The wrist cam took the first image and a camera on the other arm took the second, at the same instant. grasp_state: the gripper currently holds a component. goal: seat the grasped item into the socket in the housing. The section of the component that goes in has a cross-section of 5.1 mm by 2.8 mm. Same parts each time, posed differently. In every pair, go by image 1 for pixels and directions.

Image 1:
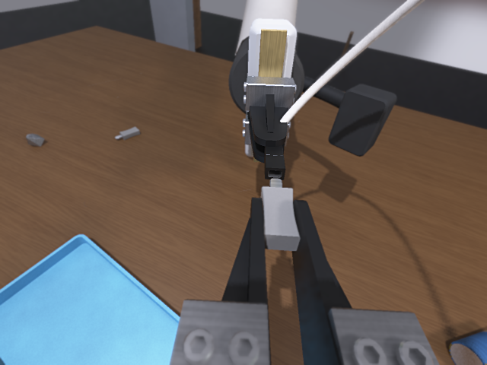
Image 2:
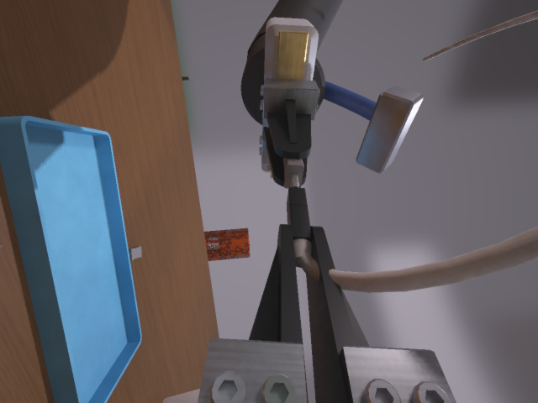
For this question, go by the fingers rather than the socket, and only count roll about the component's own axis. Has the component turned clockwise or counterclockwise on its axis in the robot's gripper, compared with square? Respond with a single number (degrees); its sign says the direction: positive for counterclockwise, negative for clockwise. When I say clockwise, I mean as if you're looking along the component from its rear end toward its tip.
1.0
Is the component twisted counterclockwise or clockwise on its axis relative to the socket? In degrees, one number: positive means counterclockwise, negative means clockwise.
0.0
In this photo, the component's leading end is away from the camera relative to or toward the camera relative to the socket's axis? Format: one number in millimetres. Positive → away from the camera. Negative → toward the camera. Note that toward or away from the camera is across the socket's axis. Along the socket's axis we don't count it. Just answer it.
0.0
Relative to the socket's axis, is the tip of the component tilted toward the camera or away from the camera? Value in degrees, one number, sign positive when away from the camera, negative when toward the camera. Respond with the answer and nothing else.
0.0
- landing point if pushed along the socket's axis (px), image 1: (275, 173)
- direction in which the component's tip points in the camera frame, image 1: [0.07, -0.62, 0.78]

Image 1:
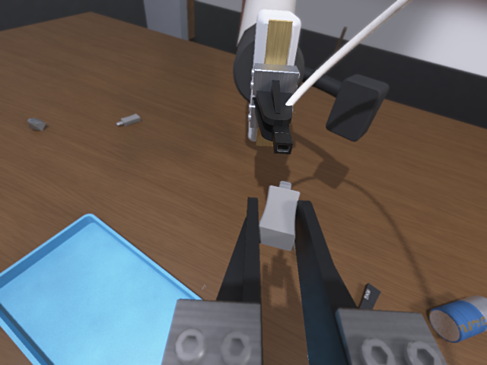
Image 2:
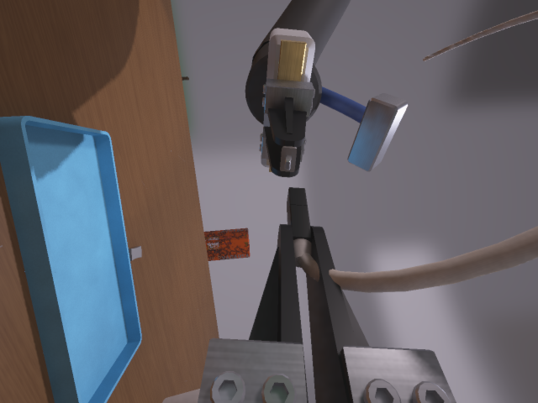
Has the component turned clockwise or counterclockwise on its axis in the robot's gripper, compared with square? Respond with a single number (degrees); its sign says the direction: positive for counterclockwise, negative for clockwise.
-2.5
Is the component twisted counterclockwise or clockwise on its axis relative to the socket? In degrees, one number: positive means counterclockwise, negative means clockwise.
-1.1
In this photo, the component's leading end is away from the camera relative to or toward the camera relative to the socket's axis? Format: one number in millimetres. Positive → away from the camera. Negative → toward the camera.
2.0
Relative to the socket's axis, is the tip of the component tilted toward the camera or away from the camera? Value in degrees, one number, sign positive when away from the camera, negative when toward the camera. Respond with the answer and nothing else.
8.9
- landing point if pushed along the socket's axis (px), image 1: (281, 152)
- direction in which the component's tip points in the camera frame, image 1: [0.26, -0.54, 0.80]

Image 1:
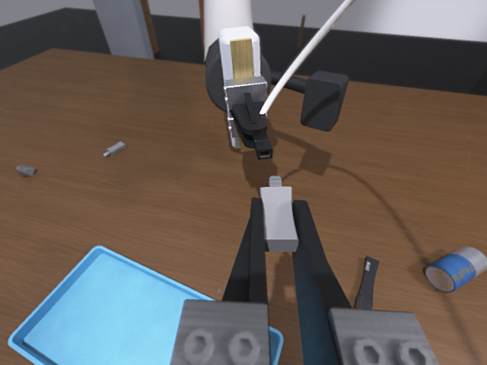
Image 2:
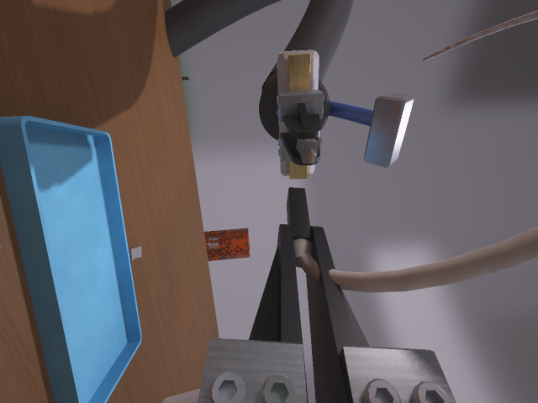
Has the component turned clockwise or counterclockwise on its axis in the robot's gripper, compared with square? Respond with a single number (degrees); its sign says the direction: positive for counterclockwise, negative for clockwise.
7.9
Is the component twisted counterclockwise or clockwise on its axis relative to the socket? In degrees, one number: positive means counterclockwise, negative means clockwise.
1.5
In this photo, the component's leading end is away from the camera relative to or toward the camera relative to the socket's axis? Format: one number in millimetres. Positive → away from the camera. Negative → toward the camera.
-11.9
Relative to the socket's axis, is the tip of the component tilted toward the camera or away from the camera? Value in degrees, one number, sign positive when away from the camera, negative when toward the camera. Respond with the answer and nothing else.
-1.0
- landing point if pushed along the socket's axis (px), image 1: (260, 136)
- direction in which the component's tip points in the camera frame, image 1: [0.06, -0.69, 0.72]
